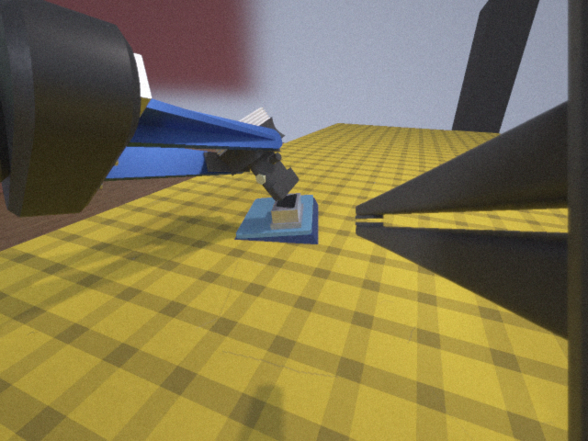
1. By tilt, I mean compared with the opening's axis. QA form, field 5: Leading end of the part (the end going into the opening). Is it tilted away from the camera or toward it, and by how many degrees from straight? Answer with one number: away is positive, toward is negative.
-6°

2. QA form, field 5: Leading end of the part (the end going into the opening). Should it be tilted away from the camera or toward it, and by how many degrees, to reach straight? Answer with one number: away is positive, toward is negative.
6°

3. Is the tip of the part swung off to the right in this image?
Yes.

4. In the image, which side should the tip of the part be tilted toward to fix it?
Left
